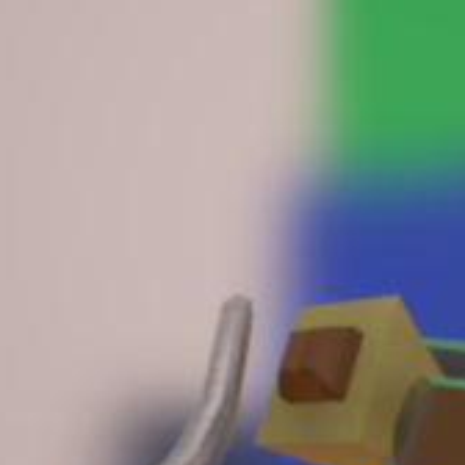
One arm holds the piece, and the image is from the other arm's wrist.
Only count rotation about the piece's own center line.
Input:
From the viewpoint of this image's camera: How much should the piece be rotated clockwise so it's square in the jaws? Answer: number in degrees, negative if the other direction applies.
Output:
27
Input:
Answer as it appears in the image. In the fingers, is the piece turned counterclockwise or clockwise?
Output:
Counterclockwise
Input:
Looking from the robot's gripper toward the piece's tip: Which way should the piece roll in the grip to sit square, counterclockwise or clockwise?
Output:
Counterclockwise
